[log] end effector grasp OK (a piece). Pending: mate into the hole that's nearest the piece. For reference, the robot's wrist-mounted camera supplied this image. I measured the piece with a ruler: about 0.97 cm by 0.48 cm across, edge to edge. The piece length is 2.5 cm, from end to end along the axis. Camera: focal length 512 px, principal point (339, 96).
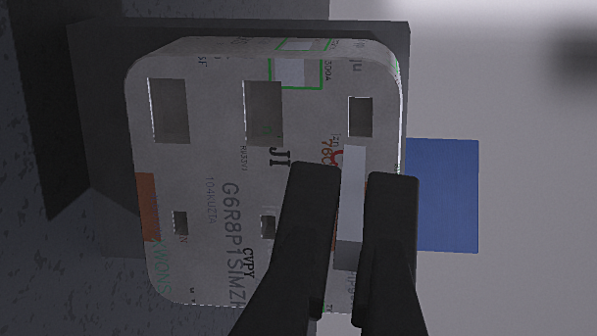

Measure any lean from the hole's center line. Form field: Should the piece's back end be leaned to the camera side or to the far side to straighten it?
The back end should be leaned 21° to the camera side.
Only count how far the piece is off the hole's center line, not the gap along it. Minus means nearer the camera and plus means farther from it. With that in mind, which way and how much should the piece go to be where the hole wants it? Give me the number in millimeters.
-3.2 mm
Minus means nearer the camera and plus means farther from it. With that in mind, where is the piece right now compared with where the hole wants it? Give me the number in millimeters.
+3.2 mm
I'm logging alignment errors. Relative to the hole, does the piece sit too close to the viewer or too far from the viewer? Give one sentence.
It sits too far from the viewer.
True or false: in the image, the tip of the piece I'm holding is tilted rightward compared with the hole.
False
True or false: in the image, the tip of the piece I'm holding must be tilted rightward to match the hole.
True
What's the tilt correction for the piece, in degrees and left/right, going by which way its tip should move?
3° right
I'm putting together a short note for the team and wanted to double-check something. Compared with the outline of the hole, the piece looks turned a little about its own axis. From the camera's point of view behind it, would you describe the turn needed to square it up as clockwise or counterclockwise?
Counterclockwise
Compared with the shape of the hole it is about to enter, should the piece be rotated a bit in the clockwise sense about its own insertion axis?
No
